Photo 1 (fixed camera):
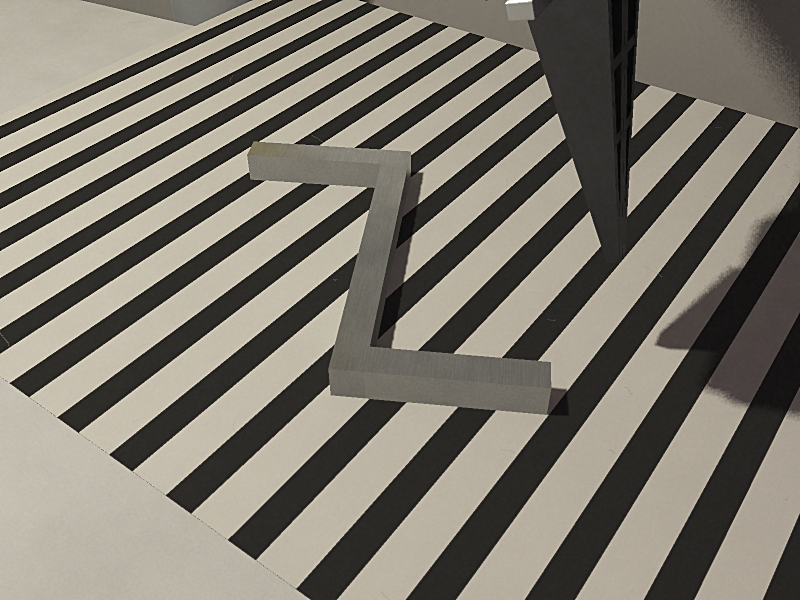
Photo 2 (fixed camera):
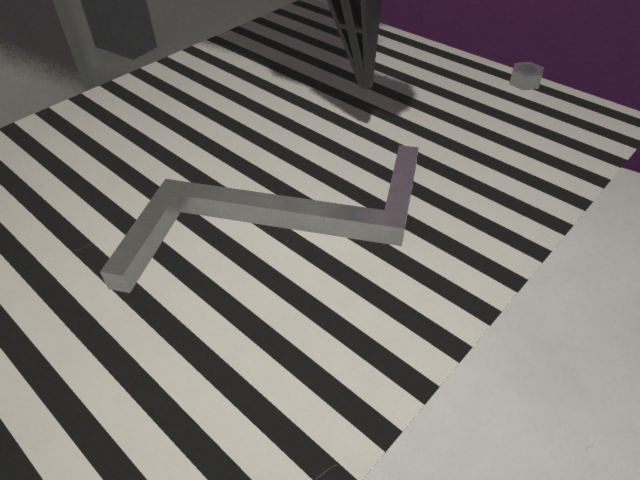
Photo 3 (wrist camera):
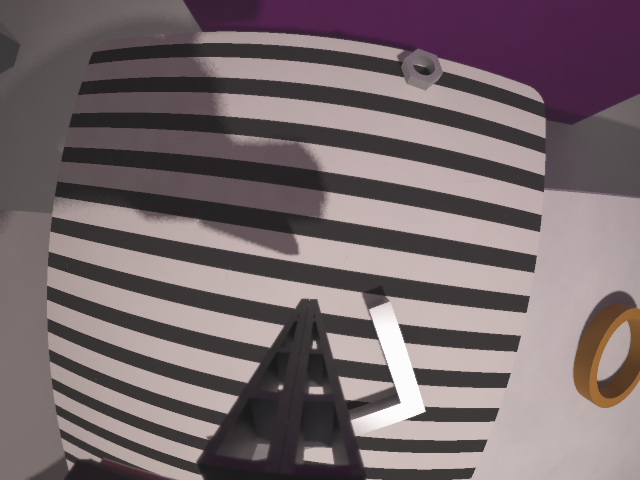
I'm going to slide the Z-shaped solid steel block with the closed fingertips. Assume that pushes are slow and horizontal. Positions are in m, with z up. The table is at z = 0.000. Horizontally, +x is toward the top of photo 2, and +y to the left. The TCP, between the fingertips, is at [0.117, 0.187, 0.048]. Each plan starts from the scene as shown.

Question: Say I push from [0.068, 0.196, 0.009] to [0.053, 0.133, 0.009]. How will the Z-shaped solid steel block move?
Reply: It slides, and turns clockwise by about 10° (seen from above).

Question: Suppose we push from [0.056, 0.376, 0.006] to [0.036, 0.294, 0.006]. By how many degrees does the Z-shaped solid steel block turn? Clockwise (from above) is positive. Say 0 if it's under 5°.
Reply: 0
